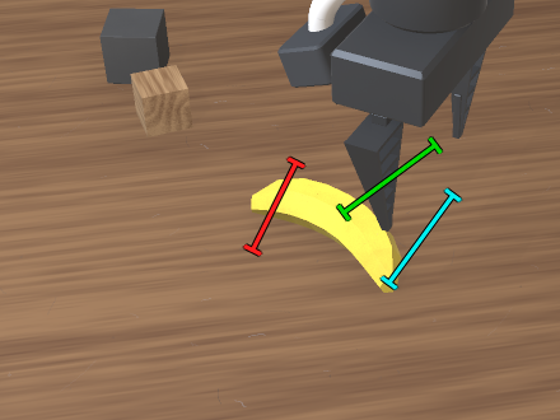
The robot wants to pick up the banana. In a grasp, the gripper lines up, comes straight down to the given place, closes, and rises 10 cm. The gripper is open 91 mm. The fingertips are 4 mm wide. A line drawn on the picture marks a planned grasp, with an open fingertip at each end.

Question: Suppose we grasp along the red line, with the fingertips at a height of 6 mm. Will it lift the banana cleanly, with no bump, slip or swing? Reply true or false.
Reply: true
